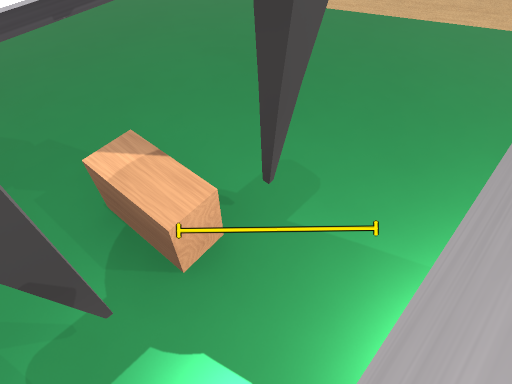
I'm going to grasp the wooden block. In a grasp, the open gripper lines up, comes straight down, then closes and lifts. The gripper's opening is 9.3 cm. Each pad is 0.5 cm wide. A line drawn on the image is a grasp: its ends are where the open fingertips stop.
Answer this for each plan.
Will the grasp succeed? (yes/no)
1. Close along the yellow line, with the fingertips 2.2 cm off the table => no
